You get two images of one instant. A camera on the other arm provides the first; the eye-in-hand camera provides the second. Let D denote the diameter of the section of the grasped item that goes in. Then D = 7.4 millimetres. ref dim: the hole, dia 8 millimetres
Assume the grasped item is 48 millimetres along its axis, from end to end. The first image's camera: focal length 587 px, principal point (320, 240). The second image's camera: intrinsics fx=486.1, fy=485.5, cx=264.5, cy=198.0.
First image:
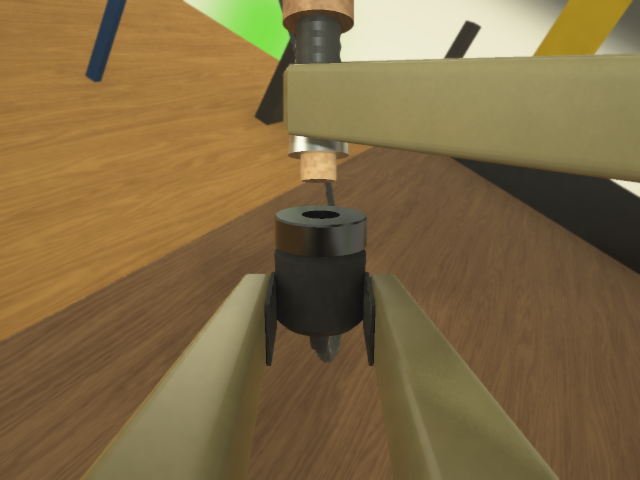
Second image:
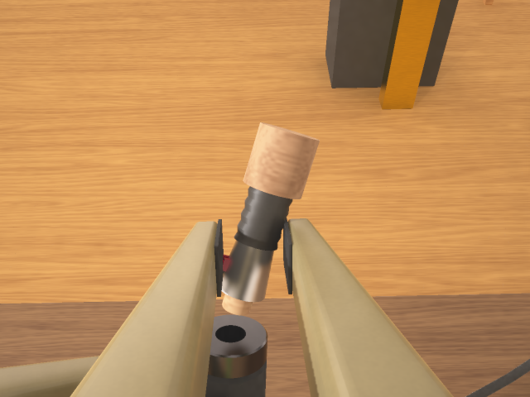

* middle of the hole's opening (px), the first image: (320, 214)
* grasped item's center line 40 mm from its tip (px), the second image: (280, 161)
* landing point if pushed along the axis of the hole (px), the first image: (318, 212)

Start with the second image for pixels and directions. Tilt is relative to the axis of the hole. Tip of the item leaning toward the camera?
Yes
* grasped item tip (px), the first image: (318, 181)
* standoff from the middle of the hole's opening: 6.8 mm

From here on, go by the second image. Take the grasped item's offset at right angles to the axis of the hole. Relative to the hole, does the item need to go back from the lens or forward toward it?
Forward toward the lens, 1.0 mm.
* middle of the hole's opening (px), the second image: (230, 333)
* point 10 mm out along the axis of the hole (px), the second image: (231, 299)
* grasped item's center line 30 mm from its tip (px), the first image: (318, 37)

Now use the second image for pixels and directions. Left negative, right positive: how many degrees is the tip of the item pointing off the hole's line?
-15.0°
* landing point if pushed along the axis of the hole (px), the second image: (235, 331)
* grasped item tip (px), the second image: (235, 308)
